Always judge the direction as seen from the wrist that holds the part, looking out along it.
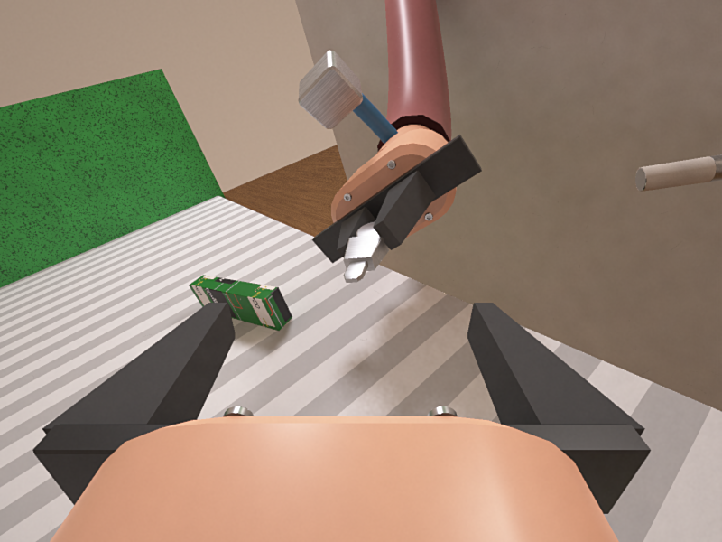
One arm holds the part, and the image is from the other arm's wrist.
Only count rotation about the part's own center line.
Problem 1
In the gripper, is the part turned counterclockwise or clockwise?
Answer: counterclockwise
